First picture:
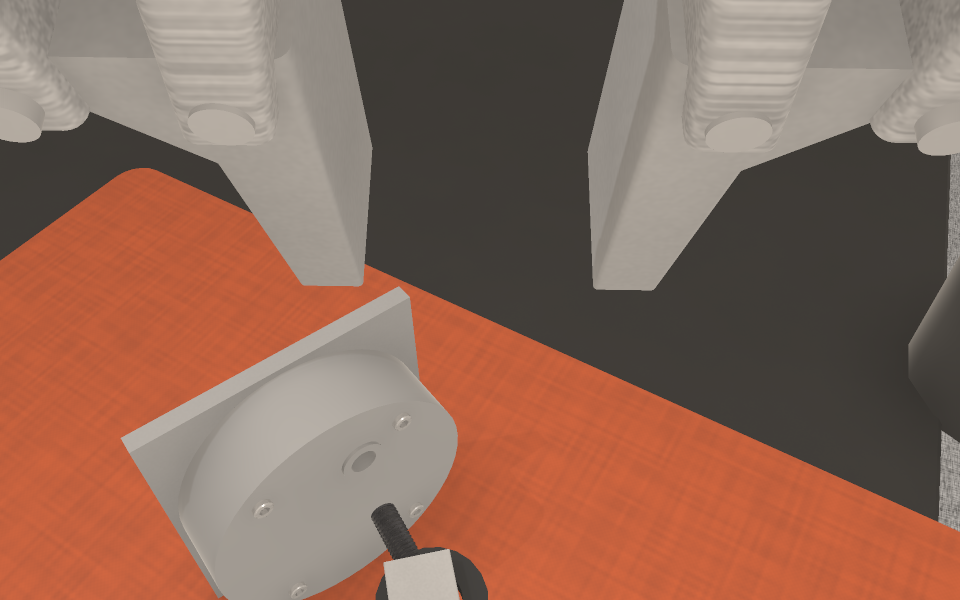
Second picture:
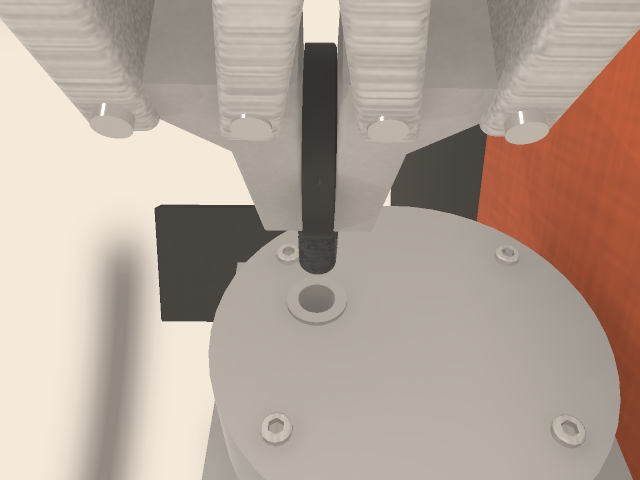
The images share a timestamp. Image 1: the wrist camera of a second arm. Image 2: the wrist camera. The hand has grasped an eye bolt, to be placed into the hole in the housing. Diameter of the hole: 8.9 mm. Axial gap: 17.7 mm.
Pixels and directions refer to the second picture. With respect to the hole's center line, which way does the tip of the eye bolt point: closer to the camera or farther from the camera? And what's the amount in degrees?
Farther, 8 degrees
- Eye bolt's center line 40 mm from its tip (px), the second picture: (319, 104)
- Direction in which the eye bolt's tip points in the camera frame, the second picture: [-0.01, 0.63, 0.78]
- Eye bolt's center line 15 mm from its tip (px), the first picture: (404, 552)
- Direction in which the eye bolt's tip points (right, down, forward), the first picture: [-0.49, -0.65, 0.58]
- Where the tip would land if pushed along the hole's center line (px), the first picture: (351, 470)
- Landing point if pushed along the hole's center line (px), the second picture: (317, 313)
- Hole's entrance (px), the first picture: (363, 461)
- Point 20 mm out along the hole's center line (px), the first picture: (399, 507)
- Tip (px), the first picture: (382, 511)
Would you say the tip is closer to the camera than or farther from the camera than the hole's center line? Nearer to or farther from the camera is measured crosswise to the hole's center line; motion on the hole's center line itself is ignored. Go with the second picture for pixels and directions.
Closer
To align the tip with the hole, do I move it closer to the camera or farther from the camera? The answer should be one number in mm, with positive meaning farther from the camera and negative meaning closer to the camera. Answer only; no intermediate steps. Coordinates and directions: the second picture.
5
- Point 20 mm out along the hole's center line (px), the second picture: (316, 237)
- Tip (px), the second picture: (317, 260)
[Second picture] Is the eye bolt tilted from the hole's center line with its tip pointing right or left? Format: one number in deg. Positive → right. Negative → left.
-1
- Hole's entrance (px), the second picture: (316, 298)
